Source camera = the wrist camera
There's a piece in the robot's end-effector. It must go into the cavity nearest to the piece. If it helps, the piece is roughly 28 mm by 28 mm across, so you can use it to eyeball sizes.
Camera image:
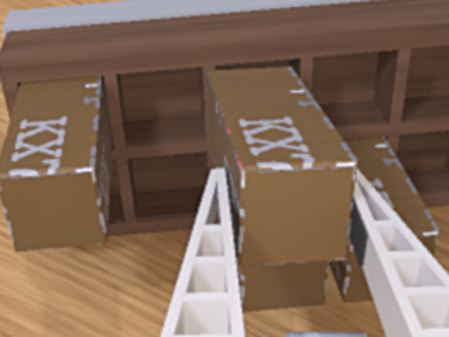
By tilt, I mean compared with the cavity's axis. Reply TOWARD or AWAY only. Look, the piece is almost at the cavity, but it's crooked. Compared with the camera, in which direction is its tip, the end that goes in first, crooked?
AWAY

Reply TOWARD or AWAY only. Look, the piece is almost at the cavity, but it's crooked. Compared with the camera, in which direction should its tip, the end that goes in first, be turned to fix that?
TOWARD

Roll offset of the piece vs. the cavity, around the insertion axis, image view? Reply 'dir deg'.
cw 2

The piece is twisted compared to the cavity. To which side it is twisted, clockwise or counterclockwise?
Clockwise

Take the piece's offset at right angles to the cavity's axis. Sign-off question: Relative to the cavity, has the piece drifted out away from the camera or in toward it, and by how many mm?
In toward the camera, 3.8 mm

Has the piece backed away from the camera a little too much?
No

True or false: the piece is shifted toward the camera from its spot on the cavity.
True

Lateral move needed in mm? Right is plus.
3.9 mm

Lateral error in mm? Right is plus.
-3.9 mm

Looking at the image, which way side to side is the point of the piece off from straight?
Left
